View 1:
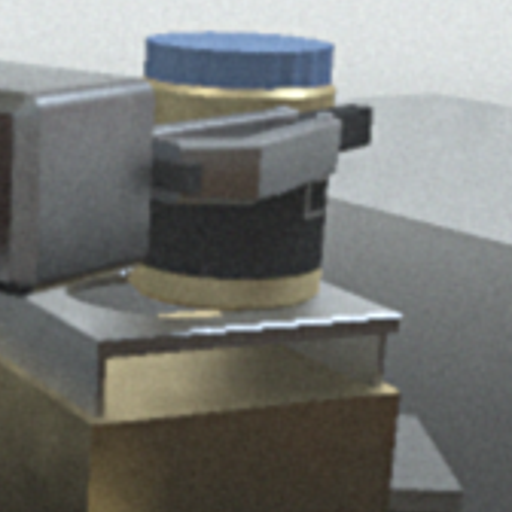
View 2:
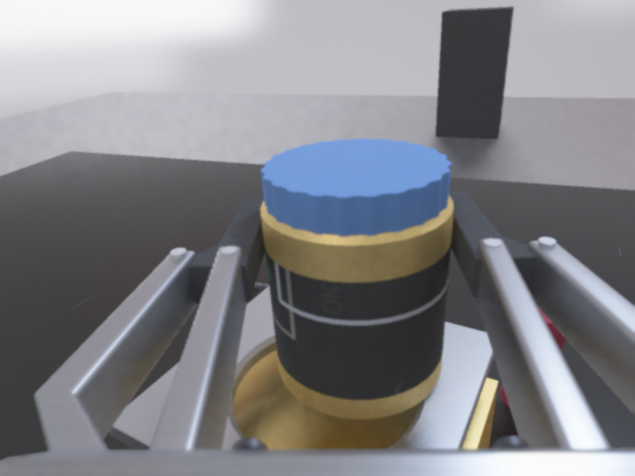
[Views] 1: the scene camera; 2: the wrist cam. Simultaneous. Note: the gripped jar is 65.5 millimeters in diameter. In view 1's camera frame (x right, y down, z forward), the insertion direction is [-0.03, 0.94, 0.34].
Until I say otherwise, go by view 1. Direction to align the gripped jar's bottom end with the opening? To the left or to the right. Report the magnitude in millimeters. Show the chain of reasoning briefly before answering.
Bottom at (223, 289), opening at (170, 289)
Gap along the axis ≈ 0.1 mm
Pushed straight in, it lands at (223, 289)
Its miss has a component of 53.4 px to the right
Scale that way ≈ 2.92 px/mm
Offset = 53.4 / 2.92 = 18.3 mm
So: Left, 18.3 mm
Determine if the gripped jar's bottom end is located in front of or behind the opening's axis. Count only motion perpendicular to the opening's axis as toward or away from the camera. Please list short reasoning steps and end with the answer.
View 1: bottom at (223, 289), opening at (170, 289)
View 2: bottom at (358, 359), opening at (324, 382)
Let g be the gap along the axis, d the offset away from view 1's camera, and s the offset to the right in view 1
s ≈ 18.3 mm
In view 1 it looks 0.8 mm out along the axis: 0.97 g + 0.23 d = 0.8
In view 2 it looks 14.5 mm across the axis (right is positive): -0.49 d + 0.87 s = 14.5
Solving: g = 0.1 mm, d = 2.9 mm
So: Behind
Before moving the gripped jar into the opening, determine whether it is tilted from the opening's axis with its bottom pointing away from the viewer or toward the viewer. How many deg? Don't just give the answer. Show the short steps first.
If it were straight, the gripped jar would be seen about 77° from end-on
It's seen about 77° from end-on
Its top leans 77 - 77 = 0°
So: 0°
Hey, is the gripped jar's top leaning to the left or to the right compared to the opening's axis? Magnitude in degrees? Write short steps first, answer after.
Bottom at (223, 289)
50 mm back along its center line: (233, 143)
If it were straight, that would be at (233, 143)
The difference has a component of 0.0 px to the left
At about 3.0 px/mm, that's 0.0 / 3.0 = 0.0 mm
Its top leans asin(0.0 / 50) = 0° that way
So: 0°
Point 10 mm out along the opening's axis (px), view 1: (171, 260)
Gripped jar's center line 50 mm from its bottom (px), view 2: (356, 251)
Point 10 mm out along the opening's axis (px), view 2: (323, 362)
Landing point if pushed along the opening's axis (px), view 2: (358, 360)
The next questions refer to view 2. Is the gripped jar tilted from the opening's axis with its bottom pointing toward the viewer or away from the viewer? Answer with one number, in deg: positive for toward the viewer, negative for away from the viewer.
0
